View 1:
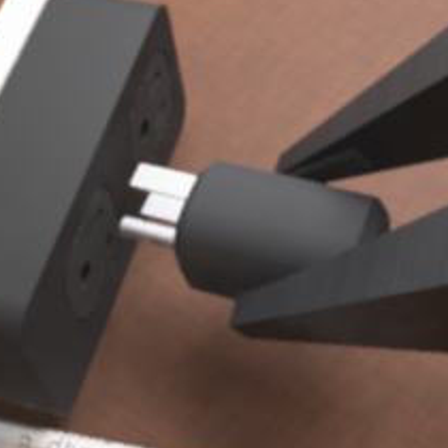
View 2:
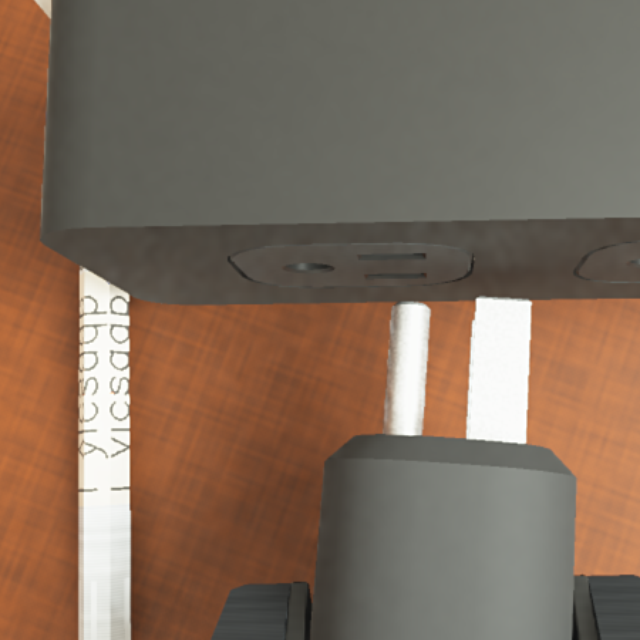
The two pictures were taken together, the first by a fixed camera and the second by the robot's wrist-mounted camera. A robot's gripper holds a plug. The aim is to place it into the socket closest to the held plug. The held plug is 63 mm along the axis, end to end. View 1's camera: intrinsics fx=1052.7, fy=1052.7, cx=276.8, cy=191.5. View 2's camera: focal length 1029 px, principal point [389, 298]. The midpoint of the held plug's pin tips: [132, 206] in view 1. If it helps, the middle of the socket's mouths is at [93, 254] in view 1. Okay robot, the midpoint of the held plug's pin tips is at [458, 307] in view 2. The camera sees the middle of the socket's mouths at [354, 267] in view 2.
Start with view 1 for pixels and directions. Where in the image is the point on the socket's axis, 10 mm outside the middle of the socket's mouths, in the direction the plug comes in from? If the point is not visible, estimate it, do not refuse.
[132, 262]
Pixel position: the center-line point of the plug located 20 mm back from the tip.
[206, 225]
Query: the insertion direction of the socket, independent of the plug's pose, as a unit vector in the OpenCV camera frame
[-0.96, -0.19, 0.18]
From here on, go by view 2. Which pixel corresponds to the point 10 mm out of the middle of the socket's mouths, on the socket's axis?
[354, 344]
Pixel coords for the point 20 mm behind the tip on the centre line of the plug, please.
[449, 470]
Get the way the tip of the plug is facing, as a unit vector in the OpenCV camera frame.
[0.07, -0.97, 0.22]
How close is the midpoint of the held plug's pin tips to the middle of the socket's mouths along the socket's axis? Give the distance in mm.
6.0 mm
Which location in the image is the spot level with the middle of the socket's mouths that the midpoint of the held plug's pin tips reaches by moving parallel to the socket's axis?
[457, 260]
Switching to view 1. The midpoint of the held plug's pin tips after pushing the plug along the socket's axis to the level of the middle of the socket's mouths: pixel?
[109, 201]
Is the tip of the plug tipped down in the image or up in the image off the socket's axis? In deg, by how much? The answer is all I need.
2.3° up
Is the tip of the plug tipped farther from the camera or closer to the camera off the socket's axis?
Farther
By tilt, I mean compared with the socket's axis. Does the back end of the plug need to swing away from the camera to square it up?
Yes
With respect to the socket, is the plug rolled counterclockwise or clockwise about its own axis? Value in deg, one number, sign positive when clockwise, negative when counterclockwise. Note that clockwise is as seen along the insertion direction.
0.0
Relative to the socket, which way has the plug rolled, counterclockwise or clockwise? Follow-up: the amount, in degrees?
0.0°
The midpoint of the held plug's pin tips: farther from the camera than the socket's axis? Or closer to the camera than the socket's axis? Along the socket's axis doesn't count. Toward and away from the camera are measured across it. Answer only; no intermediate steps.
Farther
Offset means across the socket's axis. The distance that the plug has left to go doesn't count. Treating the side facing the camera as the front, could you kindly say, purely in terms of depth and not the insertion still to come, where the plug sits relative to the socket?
Behind it
